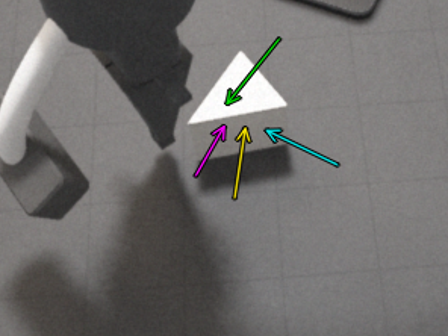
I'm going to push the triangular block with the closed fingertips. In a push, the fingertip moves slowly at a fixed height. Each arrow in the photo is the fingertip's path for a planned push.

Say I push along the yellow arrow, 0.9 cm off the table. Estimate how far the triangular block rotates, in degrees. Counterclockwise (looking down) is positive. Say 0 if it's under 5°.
0
